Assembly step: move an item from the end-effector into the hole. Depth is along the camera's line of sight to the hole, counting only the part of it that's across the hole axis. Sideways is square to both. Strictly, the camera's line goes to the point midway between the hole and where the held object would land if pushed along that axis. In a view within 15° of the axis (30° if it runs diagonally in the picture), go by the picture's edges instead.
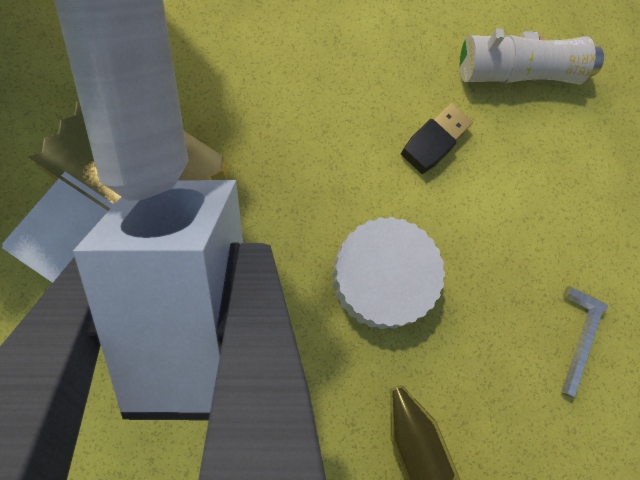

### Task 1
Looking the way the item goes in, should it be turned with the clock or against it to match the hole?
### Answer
Against it
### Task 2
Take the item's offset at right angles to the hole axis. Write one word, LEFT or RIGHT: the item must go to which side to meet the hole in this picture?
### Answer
RIGHT
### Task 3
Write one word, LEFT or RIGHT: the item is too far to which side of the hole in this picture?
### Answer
LEFT
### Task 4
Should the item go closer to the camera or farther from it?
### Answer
Closer
